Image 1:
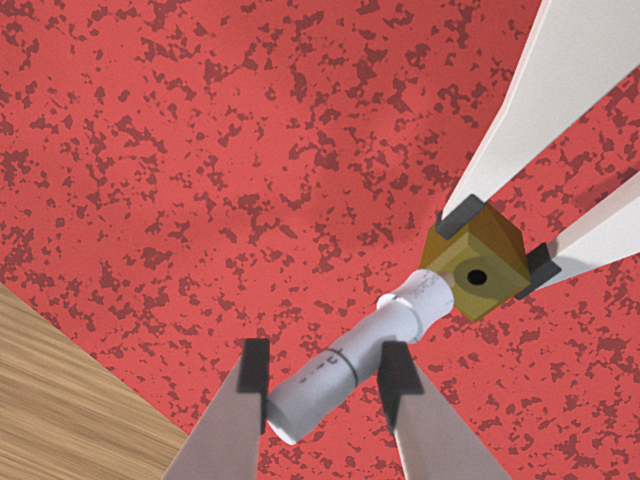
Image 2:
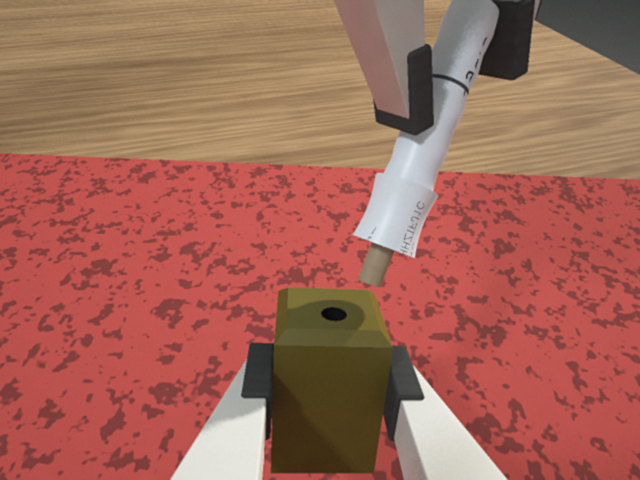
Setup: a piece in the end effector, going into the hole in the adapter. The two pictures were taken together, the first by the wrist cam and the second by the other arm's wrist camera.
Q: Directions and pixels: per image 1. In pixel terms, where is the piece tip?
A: (446, 278)
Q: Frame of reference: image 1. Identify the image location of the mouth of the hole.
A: (477, 277)
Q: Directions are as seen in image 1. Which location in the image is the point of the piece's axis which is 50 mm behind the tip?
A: (314, 390)
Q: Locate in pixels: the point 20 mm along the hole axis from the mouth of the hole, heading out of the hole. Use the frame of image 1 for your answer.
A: (476, 321)
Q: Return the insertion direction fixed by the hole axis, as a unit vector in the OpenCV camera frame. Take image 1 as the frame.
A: [0.32, -0.44, 0.84]
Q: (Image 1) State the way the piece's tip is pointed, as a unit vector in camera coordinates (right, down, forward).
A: [0.70, -0.40, 0.59]
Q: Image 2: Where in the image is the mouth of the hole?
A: (333, 314)
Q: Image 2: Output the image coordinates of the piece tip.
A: (369, 283)
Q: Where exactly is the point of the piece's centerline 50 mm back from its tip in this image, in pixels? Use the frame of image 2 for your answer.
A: (457, 54)
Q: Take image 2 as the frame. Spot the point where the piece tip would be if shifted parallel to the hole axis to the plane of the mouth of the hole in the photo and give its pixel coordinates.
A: (366, 305)
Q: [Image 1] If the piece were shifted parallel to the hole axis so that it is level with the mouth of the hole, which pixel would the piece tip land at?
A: (448, 268)
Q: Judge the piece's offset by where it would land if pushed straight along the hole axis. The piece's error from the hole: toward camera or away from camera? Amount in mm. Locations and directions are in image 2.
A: Away from camera, 5 mm.
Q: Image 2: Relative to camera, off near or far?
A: Far
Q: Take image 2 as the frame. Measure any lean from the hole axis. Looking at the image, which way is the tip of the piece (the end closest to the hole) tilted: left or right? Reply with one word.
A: left
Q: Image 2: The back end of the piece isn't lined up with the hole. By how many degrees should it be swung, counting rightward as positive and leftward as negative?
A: -15°
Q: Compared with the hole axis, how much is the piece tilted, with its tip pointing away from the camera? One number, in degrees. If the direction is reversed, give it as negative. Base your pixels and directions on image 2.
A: -22
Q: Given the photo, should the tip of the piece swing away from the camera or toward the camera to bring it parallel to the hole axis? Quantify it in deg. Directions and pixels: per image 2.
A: away, 22°
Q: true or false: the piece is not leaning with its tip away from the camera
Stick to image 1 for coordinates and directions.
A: true
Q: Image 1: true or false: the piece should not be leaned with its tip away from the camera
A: false
